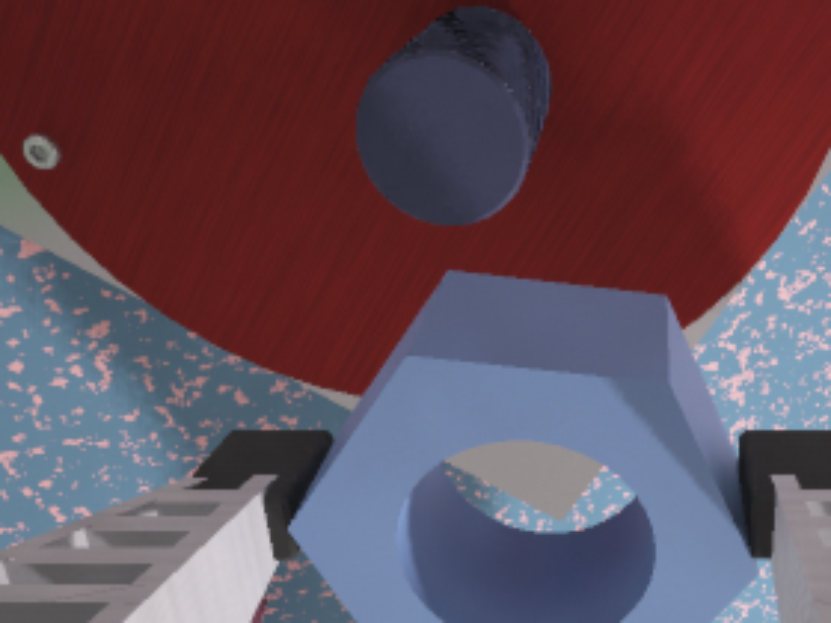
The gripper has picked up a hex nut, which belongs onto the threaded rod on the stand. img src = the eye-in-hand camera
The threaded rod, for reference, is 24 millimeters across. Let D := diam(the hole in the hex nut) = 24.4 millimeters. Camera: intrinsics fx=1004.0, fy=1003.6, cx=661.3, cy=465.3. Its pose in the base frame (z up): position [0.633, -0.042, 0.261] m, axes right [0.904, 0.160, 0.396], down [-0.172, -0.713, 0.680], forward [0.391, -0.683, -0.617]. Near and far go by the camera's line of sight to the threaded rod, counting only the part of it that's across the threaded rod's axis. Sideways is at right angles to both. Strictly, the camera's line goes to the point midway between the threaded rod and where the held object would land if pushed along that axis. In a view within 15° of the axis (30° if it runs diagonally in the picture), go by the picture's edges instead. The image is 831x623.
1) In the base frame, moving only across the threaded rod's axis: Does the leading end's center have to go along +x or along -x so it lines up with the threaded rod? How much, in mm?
15.3 mm -x

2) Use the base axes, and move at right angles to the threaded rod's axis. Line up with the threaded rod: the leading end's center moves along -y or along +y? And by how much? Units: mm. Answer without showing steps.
20.0 mm +y

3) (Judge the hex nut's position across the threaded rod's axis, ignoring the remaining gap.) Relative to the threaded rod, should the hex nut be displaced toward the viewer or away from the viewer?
Toward the viewer

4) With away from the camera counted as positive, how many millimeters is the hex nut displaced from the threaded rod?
15.9 mm

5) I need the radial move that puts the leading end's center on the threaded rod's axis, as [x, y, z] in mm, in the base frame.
[-15.3, 20.0, -11.6]

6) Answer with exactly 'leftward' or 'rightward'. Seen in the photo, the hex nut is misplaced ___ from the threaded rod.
rightward

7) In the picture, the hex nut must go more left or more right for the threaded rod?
More left

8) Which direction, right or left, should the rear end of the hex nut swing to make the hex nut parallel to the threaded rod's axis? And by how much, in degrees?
1° right

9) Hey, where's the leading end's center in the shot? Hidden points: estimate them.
(545, 443)

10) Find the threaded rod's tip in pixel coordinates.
(442, 143)

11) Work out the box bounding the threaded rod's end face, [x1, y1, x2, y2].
[359, 56, 523, 222]

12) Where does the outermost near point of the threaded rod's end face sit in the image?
(464, 62)

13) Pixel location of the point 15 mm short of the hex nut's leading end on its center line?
(532, 519)

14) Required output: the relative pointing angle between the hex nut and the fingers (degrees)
5

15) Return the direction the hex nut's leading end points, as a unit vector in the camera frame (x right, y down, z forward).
[-0.01, -0.52, 0.85]

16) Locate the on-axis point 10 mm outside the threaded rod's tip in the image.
(429, 163)

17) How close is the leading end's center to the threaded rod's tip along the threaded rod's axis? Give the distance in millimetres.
40.3 mm

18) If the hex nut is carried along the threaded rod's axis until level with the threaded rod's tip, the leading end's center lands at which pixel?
(565, 304)
